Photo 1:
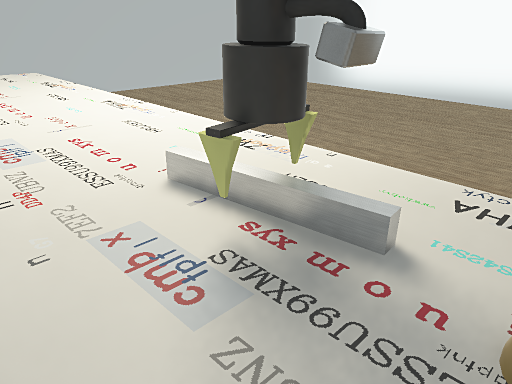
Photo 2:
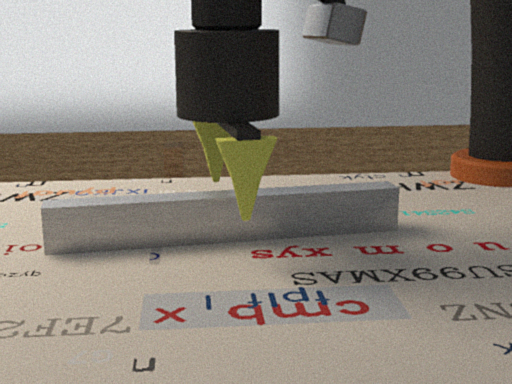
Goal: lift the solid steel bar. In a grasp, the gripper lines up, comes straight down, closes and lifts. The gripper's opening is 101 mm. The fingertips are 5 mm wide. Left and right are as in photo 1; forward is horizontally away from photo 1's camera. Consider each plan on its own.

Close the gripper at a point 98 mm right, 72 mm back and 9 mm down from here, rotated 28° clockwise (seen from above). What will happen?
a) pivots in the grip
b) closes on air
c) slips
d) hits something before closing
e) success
c

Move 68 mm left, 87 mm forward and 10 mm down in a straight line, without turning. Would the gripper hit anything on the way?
No.

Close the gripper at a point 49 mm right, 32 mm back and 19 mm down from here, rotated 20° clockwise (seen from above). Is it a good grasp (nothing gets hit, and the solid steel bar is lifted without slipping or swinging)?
No.

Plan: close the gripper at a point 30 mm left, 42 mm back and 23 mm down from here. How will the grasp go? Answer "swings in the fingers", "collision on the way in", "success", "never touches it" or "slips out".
collision on the way in

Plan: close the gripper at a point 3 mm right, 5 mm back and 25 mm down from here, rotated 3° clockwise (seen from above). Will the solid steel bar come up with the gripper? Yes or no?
Yes

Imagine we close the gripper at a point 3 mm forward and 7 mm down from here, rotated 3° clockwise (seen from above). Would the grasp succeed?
Yes

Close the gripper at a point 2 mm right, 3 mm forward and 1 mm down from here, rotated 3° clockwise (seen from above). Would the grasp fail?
No.

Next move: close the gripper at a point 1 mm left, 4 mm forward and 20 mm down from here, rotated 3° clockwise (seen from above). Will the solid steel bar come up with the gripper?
Yes.

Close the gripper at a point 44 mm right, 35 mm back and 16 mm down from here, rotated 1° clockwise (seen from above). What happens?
It swings in the fingers, since they grip too far from its center of mass.

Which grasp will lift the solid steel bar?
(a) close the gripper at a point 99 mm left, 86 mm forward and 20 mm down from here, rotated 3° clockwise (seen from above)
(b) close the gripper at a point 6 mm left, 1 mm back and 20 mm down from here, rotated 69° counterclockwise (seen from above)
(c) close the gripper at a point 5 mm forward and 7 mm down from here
(c)

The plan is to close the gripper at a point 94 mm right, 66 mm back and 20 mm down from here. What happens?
It swings in the fingers, since they grip too far from its center of mass.
